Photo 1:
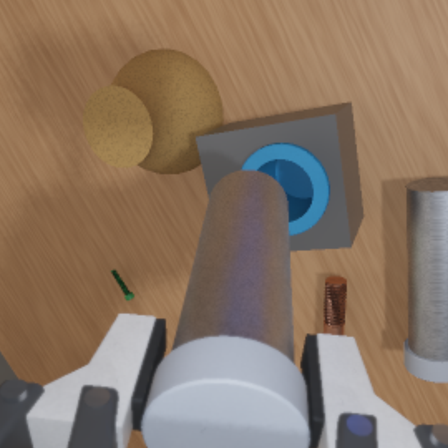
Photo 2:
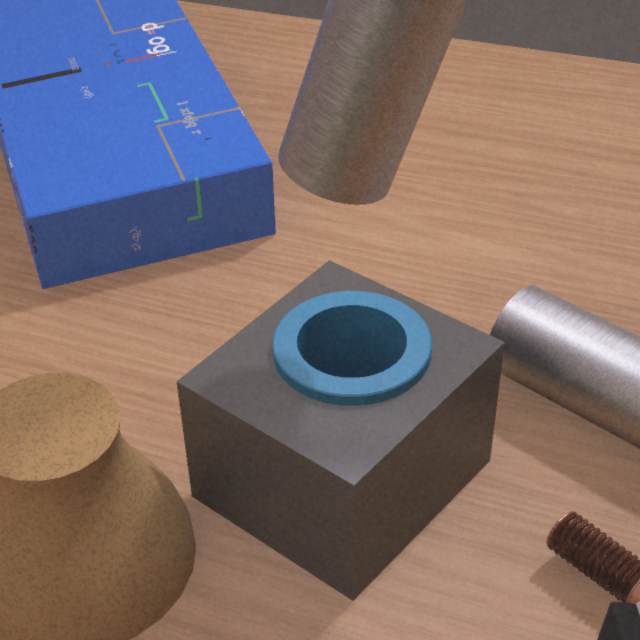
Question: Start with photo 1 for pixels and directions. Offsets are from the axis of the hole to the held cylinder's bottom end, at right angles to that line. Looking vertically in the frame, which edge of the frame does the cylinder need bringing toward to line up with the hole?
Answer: The bottom edge

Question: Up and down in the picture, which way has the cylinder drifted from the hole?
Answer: Up

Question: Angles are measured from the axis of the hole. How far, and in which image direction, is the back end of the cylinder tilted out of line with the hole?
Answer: 16° to the right

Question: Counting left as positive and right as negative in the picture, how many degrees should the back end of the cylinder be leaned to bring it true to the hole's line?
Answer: 16°

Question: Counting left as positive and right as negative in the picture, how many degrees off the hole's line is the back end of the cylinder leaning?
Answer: -16°

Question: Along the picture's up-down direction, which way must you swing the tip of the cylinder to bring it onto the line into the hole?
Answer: Downward

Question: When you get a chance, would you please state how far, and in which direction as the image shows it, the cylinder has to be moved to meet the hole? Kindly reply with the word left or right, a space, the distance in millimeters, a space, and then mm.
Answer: left 0.9 mm

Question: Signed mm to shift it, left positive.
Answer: 0.9 mm
